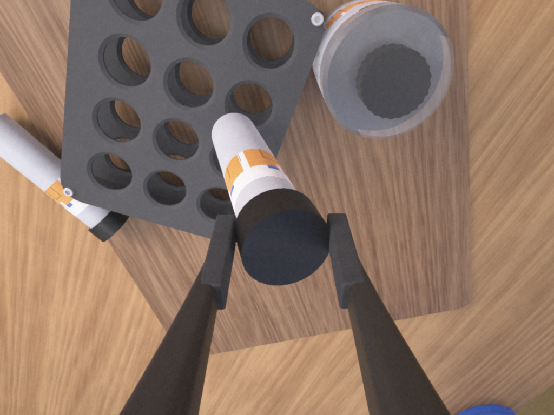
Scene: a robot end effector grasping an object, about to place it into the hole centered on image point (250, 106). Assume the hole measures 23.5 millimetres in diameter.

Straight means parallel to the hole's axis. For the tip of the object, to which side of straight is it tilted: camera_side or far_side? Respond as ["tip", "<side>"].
["tip", "far_side"]

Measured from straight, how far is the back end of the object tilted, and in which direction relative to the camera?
4.6°, toward the camera

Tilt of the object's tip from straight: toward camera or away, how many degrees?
Away, 4.6°

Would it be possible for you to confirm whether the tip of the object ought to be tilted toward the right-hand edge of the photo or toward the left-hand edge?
It ought to be tilted toward the right-hand edge.

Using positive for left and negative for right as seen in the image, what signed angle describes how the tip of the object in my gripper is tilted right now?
14.1°

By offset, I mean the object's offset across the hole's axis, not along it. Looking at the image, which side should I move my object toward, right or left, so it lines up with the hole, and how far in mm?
Right, 4.6 mm

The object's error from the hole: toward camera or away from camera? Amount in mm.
Away from camera, 12.3 mm.

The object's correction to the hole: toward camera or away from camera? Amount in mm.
Toward camera, 12.3 mm.

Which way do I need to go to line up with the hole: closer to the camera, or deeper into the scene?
Closer to the camera.
